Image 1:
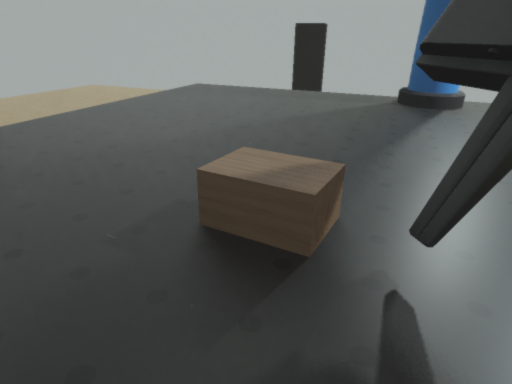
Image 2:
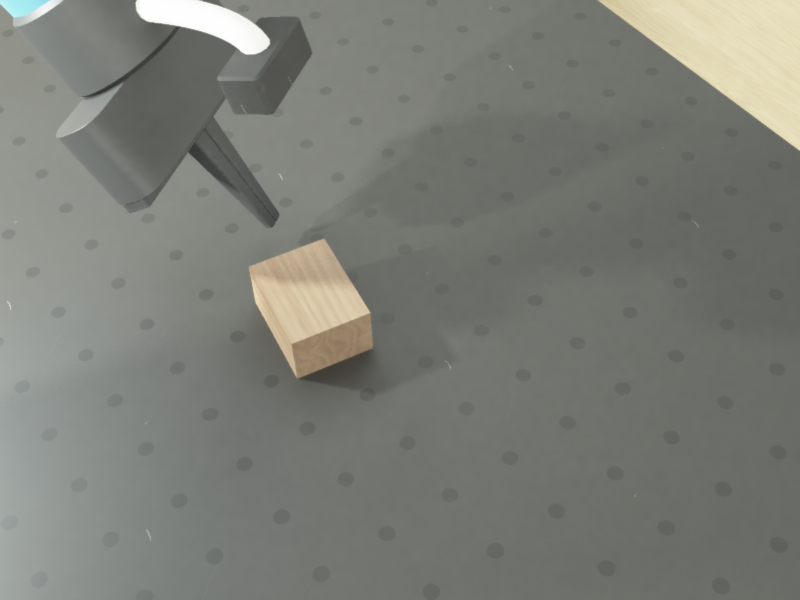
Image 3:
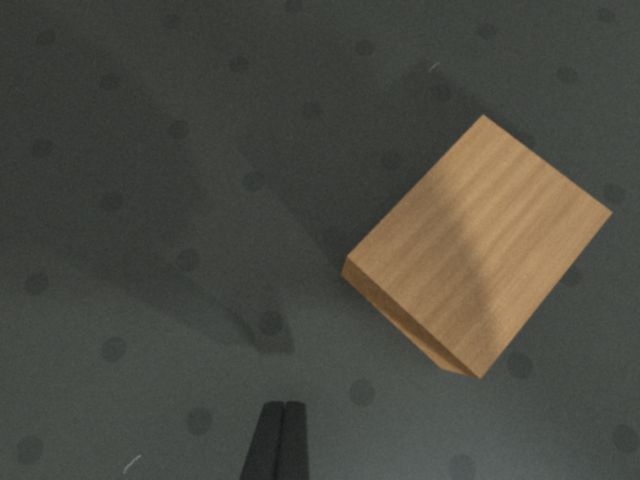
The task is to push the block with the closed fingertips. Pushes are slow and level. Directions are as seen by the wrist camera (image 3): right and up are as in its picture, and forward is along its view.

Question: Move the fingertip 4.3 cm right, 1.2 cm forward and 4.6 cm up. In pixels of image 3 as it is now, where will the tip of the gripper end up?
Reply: [421, 246]

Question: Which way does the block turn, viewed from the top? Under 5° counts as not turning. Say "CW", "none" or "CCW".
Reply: CW
